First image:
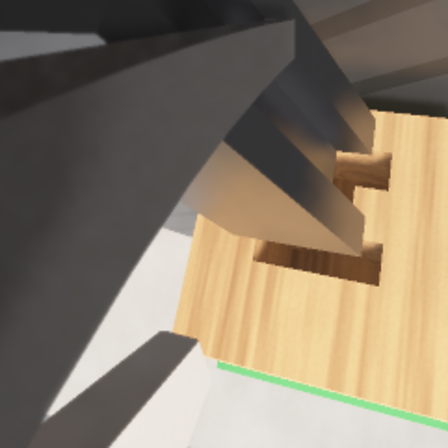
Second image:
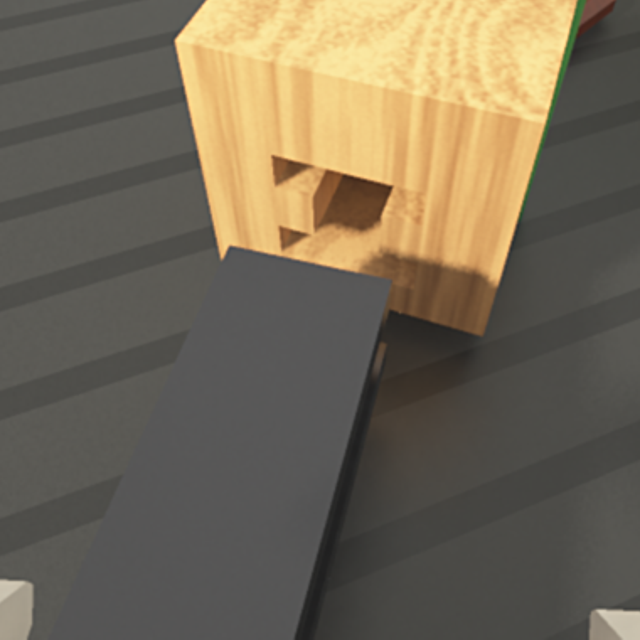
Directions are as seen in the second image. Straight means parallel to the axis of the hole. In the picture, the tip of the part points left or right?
left
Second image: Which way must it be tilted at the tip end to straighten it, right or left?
right
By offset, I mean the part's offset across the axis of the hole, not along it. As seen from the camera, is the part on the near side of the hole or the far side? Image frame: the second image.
far
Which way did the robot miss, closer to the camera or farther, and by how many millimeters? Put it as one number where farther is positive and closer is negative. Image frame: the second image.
+1.6 mm
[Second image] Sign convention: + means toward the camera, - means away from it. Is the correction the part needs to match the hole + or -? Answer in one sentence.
The correction is +.
